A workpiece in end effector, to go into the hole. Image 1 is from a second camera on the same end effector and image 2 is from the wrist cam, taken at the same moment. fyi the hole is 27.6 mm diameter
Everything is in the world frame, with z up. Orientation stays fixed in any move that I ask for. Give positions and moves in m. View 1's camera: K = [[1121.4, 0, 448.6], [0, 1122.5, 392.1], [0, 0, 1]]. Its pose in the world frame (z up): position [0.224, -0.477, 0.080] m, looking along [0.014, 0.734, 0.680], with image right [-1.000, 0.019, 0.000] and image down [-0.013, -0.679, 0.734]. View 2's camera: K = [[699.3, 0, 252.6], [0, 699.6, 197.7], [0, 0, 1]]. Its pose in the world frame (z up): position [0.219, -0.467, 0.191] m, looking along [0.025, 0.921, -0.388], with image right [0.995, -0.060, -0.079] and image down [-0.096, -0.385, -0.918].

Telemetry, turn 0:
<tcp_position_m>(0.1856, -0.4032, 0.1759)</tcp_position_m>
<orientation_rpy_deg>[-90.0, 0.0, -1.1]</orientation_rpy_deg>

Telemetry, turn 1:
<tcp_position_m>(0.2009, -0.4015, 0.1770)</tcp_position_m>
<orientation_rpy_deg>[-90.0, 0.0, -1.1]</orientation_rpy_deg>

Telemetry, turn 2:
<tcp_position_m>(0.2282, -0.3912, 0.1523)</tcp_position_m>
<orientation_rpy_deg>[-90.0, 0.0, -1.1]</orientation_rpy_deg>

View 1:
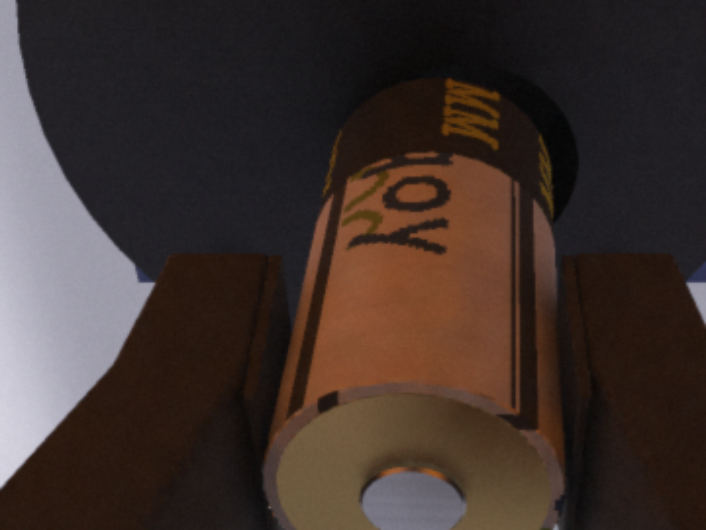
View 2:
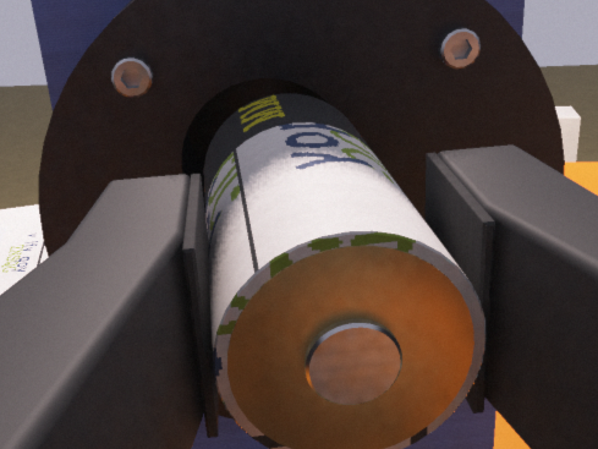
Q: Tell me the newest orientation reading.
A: [-90.0, 0.0, -1.1]

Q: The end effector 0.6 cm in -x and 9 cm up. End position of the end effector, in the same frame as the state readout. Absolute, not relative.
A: (0.2222, -0.3912, 0.2423)

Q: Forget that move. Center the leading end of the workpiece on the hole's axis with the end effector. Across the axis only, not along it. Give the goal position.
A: (0.2254, -0.3911, 0.1533)
